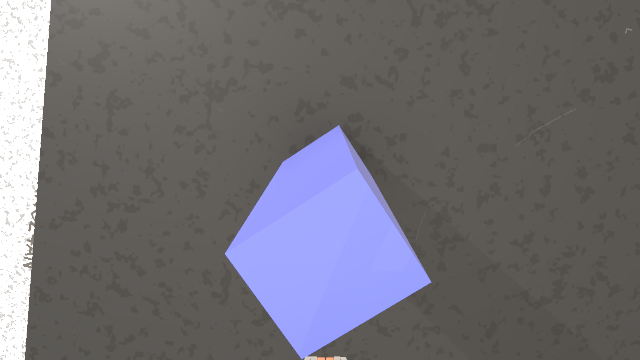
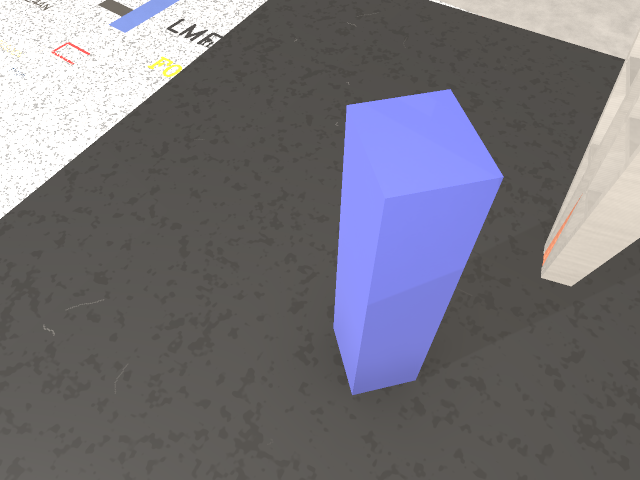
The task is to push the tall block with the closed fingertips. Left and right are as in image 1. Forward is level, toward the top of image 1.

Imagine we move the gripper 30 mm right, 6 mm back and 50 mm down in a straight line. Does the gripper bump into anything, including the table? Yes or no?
No
